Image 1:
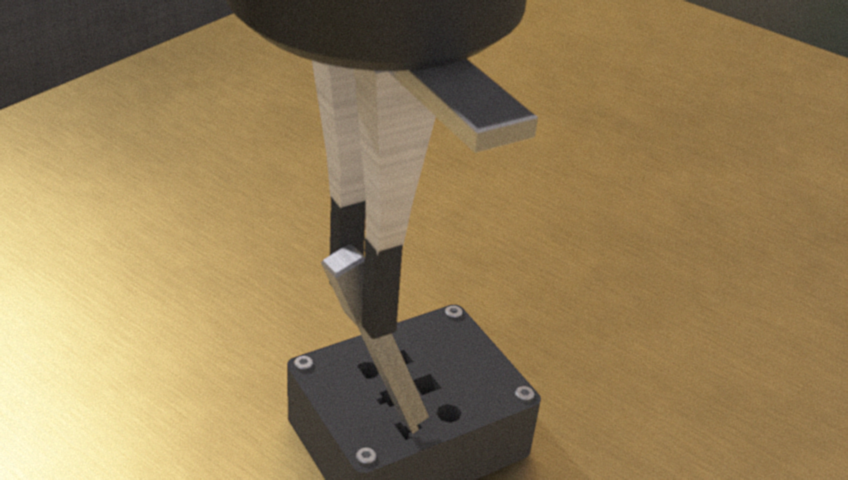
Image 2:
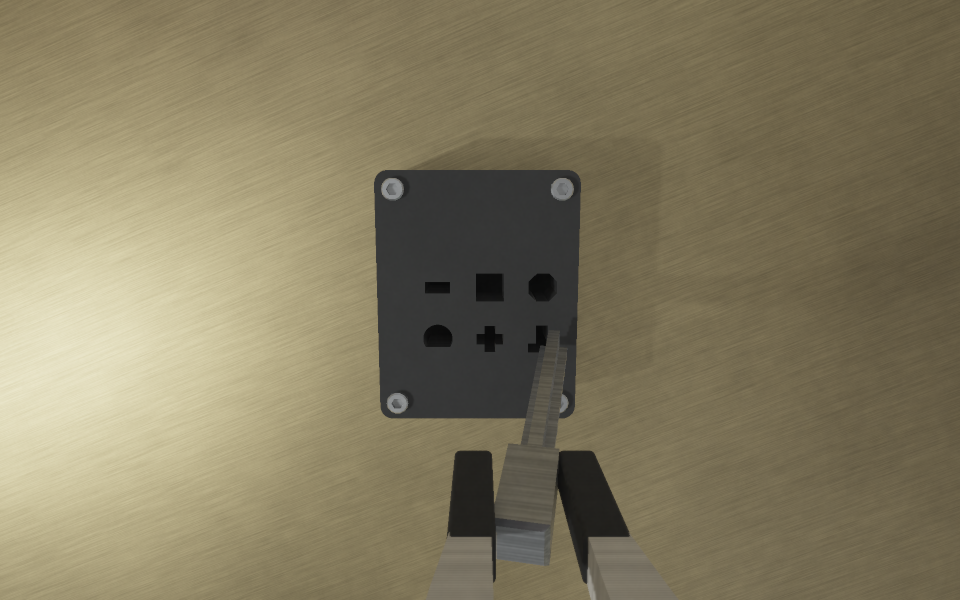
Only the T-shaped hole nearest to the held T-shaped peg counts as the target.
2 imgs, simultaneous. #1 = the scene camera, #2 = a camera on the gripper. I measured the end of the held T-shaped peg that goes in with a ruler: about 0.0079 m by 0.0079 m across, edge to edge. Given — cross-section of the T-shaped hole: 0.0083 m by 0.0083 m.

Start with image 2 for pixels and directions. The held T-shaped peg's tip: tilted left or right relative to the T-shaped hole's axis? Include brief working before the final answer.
Tip at [554, 341]
50 mm back along its center line: [534, 460]
If it were straight, that would be at [582, 397]
The difference has a component of 44.2 px left
At about 4.63 px/mm, that's 44.2 / 4.63 = 9.5 mm
Its rear end leans asin(9.5 / 50) = 11° that way, so its tip points right
Final answer: Right

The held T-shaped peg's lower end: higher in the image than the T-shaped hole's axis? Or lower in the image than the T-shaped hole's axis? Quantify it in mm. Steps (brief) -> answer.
Tip at [554, 341], T-shaped hole at [541, 339]
Gap along the axis ≈ 6.1 mm
Pushed straight in, it lands at [551, 336]
Its miss has a component of 2.3 px toward the top of the picture
Scale that way ≈ 3.24 px/mm
Offset = 2.3 / 3.24 = 0.7 mm
Final answer: Higher, 0.7 mm

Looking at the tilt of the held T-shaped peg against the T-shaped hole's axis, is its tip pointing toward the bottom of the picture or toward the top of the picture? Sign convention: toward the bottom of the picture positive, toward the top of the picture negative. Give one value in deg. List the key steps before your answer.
Tip at [554, 341]
50 mm back along its center line: [534, 460]
If it were straight, that would be at [582, 397]
The difference has a component of 69.1 px toward the bottom of the picture
At about 4.4 px/mm, that's 69.1 / 4.4 = 15.7 mm
Its rear end leans asin(15.7 / 50) = 18° that way, so its tip points toward the top of the picture
Final answer: -18

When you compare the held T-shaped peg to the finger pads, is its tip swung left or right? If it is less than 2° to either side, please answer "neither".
Right

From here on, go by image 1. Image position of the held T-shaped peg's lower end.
[417, 421]

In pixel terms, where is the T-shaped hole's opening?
[410, 428]

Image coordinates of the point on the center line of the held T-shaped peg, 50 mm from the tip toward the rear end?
[368, 314]

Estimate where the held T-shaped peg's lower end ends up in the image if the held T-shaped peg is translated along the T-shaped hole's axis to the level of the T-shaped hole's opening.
[416, 433]
